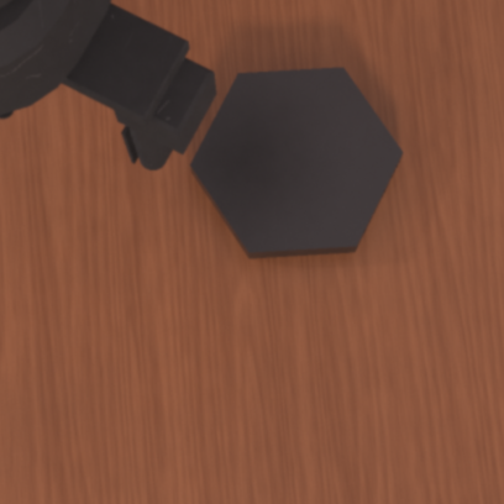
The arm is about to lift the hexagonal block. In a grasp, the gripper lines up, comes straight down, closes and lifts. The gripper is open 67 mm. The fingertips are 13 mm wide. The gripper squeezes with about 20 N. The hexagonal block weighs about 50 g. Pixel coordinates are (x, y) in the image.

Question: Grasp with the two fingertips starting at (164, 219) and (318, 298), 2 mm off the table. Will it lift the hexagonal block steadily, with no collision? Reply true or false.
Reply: false
